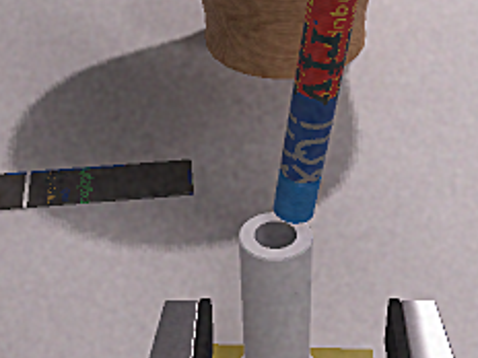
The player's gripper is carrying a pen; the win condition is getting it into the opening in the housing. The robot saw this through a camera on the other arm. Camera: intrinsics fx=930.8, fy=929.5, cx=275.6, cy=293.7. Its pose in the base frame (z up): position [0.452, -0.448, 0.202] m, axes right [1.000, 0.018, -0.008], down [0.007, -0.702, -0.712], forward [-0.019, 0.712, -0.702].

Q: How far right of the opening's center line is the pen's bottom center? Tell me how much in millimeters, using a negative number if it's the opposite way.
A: 4

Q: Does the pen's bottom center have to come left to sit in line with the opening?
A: Yes

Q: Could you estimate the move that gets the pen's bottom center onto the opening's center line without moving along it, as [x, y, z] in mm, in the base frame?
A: [-3.6, 2.1, 0.0]

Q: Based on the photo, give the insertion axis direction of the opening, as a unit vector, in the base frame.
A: [0.00, 0.00, -1.00]

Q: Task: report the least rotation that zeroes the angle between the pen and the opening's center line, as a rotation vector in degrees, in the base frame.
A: [-1, -8, 0]

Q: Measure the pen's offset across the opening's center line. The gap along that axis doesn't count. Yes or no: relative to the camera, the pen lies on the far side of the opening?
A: No

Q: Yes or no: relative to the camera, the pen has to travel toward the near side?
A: No

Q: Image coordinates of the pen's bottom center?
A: (292, 213)

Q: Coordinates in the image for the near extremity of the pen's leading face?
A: (292, 223)

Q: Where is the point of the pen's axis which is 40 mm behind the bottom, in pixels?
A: (325, 37)

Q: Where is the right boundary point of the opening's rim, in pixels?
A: (296, 234)

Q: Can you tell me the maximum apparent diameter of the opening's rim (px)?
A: 43 px

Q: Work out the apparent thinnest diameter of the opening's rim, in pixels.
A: 28 px

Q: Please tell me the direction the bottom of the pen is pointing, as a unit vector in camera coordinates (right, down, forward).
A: [-0.13, 0.70, 0.71]

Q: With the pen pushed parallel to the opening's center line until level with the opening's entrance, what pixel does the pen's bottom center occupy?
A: (292, 241)
